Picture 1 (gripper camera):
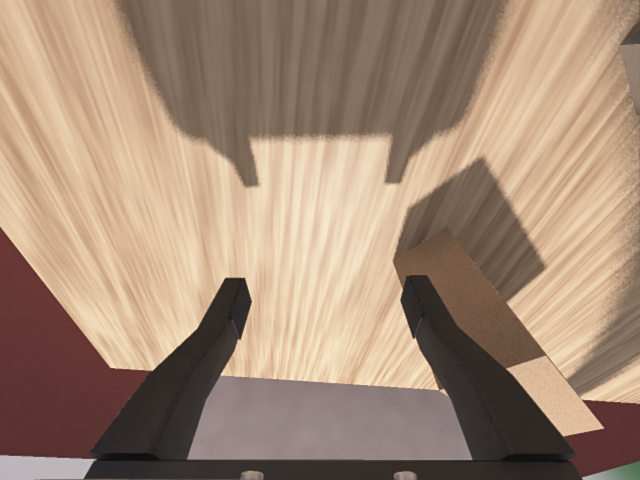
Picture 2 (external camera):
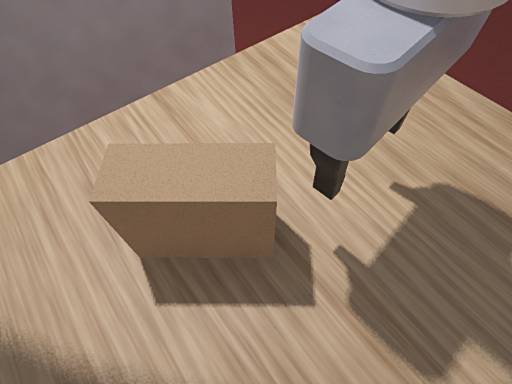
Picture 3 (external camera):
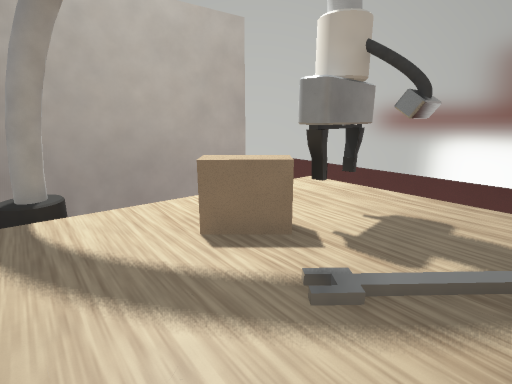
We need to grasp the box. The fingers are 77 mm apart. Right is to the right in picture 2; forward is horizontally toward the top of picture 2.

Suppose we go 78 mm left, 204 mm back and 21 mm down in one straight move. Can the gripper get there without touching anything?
Yes.
